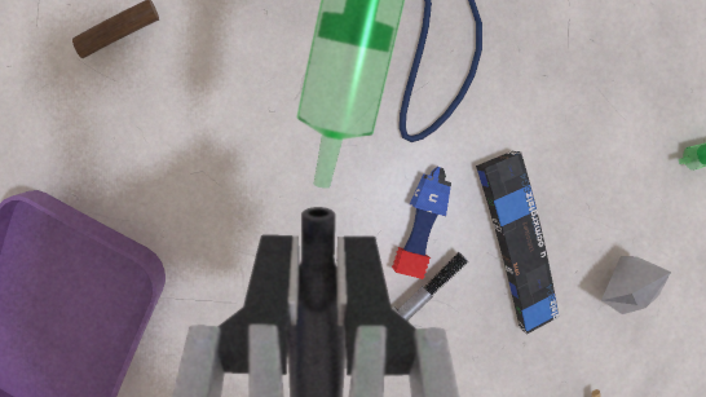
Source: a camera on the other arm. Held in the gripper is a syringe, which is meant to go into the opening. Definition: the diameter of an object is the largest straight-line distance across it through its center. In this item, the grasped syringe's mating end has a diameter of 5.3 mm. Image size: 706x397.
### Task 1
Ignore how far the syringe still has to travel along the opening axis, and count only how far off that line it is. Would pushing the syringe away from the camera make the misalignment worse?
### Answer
No
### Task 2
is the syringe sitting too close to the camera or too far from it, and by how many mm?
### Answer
too close to the camera, 6.7 mm
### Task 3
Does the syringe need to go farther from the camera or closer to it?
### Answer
Farther from the camera, by 6.7 mm.
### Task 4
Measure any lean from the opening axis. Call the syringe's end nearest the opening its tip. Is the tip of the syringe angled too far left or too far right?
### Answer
Too far left
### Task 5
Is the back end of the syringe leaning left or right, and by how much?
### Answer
Right, 11°
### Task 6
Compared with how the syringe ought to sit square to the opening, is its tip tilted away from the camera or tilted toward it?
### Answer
Toward it
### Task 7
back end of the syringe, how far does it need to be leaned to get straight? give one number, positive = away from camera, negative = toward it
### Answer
-4°
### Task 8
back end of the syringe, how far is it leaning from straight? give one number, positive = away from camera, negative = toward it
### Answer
+4°
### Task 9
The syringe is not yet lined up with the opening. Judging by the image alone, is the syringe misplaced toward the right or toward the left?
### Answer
Toward the right
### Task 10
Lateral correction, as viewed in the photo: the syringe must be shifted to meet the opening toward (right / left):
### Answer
Left
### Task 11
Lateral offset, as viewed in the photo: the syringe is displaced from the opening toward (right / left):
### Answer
Right
